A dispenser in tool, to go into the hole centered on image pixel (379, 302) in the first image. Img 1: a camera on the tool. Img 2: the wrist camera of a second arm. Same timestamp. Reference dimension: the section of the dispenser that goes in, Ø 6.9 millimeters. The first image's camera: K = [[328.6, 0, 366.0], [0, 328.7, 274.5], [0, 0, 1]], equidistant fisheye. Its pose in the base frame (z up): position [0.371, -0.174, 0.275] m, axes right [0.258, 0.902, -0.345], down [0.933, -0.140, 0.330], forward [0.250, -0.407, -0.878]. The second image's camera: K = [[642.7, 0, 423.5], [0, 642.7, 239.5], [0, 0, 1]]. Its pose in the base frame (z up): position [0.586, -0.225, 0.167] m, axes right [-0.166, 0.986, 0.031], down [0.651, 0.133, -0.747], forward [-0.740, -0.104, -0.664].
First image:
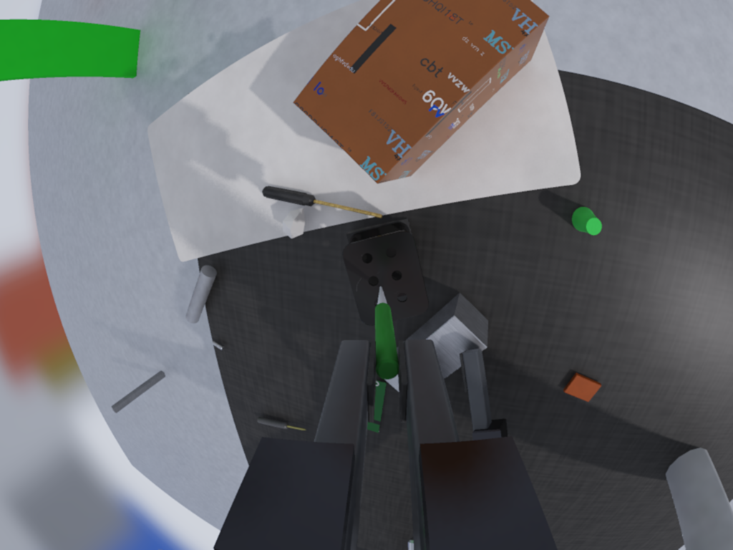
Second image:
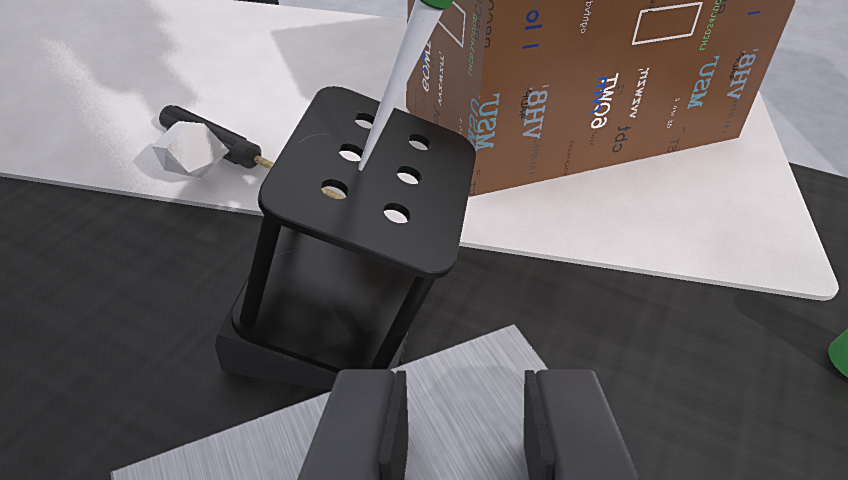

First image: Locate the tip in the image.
(380, 287)
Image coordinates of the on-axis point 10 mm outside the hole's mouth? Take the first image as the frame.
(379, 307)
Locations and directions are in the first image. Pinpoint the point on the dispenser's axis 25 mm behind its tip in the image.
(381, 296)
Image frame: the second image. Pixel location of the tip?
(360, 168)
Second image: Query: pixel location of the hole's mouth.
(335, 188)
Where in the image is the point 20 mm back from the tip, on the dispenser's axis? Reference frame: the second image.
(384, 111)
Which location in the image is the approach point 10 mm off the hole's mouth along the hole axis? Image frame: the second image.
(344, 160)
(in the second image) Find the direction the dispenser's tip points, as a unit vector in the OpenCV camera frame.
[-0.38, 0.68, 0.63]
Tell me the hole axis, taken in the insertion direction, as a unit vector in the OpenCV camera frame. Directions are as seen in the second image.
[-0.33, 0.67, 0.66]
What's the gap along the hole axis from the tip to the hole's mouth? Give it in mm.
0.2 mm
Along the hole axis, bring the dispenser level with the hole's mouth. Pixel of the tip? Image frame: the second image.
(359, 169)
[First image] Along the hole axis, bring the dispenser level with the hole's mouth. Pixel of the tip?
(380, 287)
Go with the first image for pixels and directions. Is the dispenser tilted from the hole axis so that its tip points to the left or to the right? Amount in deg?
Left, 2°
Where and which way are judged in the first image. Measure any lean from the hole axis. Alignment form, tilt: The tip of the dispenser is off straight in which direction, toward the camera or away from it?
The tip is off straight by 3° away from the camera.
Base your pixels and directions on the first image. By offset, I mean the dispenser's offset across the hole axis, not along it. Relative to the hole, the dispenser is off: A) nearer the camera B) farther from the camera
A
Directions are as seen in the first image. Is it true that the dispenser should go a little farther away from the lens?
Yes
